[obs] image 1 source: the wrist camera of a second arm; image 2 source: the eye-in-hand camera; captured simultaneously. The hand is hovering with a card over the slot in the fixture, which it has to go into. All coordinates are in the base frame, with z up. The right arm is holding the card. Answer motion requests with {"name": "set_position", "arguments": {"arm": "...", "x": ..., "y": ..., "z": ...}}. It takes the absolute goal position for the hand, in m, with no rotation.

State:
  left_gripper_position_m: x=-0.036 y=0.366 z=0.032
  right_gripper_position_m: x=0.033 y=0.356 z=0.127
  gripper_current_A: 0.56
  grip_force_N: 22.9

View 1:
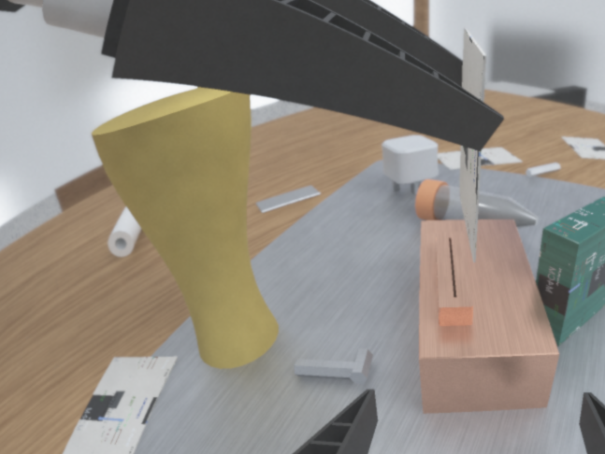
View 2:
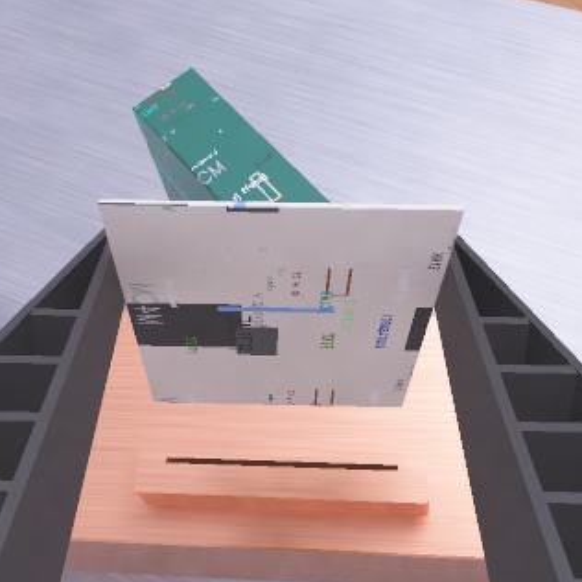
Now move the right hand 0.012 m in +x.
{"name": "set_position", "arguments": {"arm": "right", "x": 0.045, "y": 0.356, "z": 0.127}}
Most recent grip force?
22.9 N
